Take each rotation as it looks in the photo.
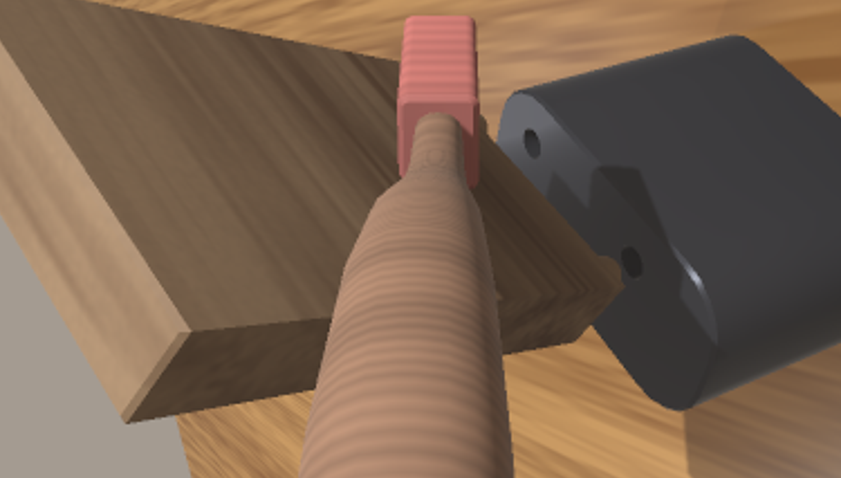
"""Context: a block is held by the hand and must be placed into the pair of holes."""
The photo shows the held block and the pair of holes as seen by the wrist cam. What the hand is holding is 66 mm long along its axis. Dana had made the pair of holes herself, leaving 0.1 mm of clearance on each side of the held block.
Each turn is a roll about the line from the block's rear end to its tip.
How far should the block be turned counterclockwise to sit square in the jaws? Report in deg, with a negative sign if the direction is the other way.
+24
